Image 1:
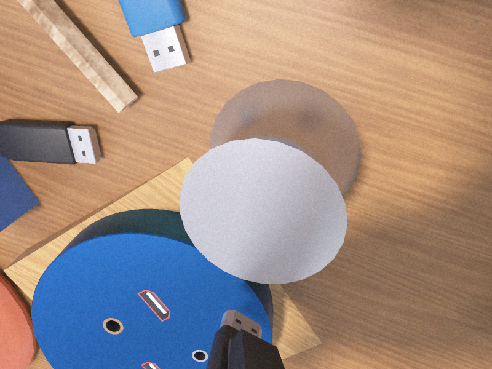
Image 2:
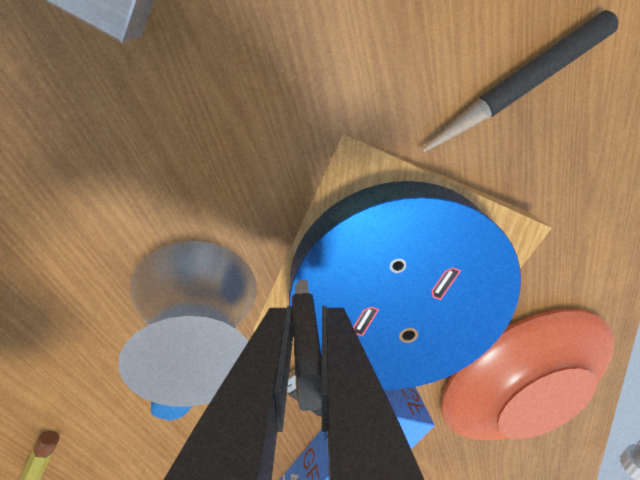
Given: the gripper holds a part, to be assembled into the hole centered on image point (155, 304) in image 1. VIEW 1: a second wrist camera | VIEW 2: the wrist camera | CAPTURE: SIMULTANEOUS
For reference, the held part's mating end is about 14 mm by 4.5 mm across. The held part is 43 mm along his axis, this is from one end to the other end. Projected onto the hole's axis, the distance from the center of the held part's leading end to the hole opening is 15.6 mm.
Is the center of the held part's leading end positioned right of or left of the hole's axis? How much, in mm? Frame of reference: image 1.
right, 31.9 mm

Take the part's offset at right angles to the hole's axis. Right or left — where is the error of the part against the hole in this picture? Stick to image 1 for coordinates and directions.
Right

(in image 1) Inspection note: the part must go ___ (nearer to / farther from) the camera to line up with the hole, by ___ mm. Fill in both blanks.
Farther from, 17.5 mm

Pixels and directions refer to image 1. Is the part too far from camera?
No

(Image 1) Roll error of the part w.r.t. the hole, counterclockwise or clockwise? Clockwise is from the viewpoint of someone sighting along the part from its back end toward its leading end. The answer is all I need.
counterclockwise

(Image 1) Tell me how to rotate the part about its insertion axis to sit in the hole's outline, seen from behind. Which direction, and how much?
Clockwise, 24 degrees

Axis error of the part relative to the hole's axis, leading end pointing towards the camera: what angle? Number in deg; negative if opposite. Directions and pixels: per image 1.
+2
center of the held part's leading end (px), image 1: (244, 320)
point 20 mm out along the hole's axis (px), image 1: (139, 343)
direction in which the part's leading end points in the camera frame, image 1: [0.12, -0.41, 0.90]
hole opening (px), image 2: (364, 320)
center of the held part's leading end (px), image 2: (301, 295)
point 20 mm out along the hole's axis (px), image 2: (372, 354)
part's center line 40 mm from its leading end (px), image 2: (309, 384)
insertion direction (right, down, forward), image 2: [-0.06, -0.47, 0.88]
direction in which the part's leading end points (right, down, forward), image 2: [-0.10, -0.49, 0.87]
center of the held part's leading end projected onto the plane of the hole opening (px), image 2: (301, 273)
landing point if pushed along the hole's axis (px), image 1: (247, 291)

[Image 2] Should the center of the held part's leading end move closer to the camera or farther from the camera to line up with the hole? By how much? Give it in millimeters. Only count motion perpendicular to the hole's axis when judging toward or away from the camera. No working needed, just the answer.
farther, 28.2 mm

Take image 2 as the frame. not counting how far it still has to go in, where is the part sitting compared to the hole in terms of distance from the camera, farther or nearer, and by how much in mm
nearer, 28.2 mm
